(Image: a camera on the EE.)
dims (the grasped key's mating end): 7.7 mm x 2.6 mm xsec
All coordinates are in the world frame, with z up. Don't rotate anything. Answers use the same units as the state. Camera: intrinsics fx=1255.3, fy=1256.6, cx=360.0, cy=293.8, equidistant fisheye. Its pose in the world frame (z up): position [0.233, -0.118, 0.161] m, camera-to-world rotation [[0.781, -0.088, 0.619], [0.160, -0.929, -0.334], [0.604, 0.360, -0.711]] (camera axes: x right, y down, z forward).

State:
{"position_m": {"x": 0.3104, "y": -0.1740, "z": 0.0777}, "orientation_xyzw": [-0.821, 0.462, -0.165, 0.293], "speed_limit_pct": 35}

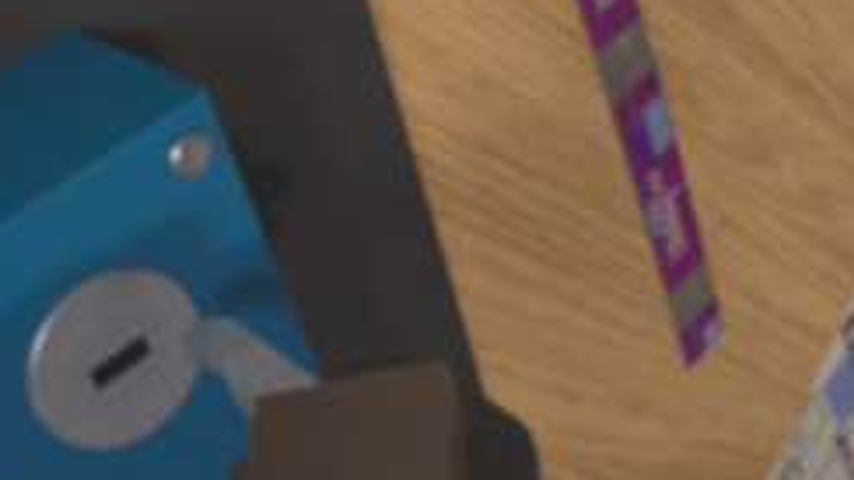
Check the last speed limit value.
35%
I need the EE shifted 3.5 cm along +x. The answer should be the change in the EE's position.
{"x": 0.0350, "y": 0.0000, "z": 0.0000}
